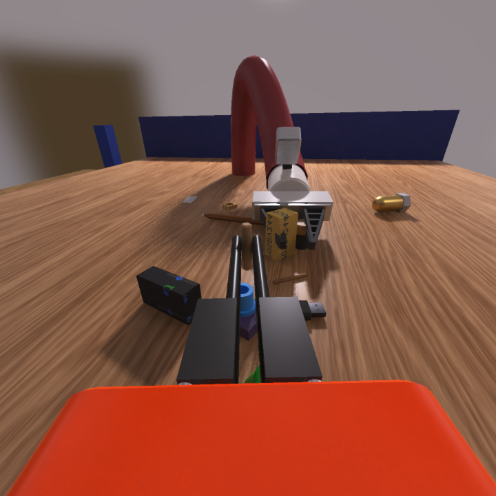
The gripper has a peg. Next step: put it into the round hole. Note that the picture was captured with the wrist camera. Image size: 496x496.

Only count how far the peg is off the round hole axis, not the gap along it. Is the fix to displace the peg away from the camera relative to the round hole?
No

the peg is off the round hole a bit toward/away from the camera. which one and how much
away, 8.5 mm
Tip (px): (247, 268)
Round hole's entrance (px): (242, 289)
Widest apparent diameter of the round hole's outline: 13 px
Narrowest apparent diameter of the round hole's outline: 8 px
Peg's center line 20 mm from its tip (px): (246, 245)

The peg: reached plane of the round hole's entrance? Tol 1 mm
No
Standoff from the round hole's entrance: 12.9 mm
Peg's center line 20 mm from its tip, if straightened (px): (246, 245)
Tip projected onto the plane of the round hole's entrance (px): (247, 282)
